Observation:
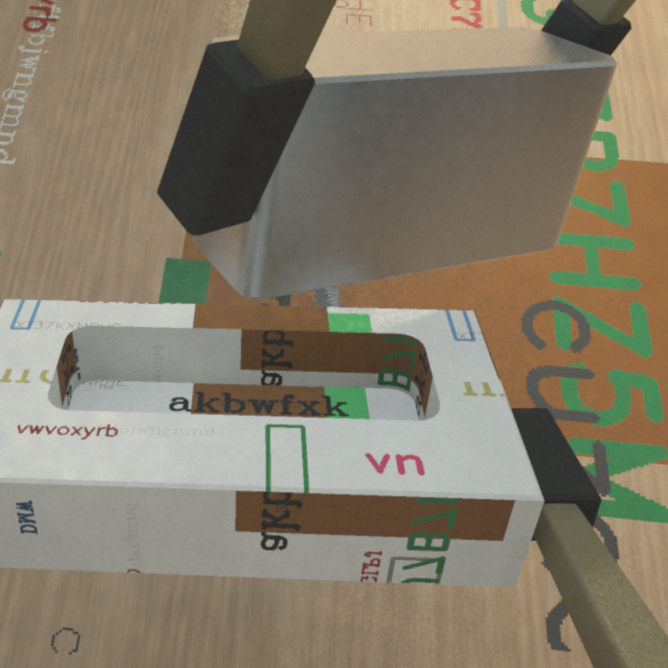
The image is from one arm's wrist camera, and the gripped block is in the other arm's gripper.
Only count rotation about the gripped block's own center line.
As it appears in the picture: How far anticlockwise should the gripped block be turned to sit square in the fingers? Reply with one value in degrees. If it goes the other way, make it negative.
15

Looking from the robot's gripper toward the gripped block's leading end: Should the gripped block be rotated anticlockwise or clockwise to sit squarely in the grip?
anticlockwise

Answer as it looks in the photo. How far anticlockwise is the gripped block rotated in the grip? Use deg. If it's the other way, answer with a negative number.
-15
